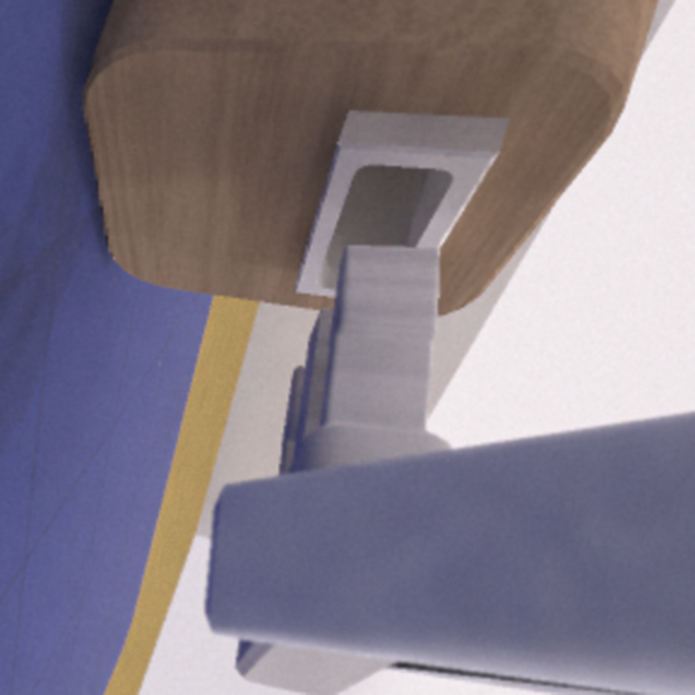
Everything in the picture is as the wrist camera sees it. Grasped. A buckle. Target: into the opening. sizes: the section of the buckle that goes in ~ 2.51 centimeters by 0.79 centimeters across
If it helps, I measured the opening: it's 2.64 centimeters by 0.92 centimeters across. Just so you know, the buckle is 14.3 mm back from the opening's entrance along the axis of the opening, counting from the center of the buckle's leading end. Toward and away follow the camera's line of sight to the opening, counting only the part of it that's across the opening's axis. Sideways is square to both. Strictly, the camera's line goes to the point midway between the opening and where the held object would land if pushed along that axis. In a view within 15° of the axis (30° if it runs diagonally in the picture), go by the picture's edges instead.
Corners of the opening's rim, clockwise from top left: (357,163), (459,170), (388,297), (314,287)
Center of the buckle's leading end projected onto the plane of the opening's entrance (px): (394,203)
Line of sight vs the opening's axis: 58.5°
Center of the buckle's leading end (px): (355,322)
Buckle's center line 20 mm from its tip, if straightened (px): (299,492)
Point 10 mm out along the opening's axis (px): (349,315)
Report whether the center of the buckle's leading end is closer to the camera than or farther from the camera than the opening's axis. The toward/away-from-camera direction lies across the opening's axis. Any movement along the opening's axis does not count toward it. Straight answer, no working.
Closer
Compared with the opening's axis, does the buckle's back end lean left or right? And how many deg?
8.6° right
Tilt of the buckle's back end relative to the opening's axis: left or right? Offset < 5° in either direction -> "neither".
Right
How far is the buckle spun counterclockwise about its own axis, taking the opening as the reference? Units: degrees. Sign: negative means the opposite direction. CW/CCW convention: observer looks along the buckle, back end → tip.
-2.5
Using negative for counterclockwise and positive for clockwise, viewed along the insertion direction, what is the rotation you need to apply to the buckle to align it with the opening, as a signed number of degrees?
-2.5°
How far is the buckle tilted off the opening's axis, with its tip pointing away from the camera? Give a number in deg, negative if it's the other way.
12.1
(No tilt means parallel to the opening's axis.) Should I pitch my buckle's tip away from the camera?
No.
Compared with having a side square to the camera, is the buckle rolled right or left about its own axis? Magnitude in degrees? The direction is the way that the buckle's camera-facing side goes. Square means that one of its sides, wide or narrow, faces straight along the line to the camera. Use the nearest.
12.3° right
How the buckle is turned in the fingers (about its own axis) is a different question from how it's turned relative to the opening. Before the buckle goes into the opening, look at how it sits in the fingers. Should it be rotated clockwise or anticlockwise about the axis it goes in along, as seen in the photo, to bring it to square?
It should be rotated anticlockwise.
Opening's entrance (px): (374,238)
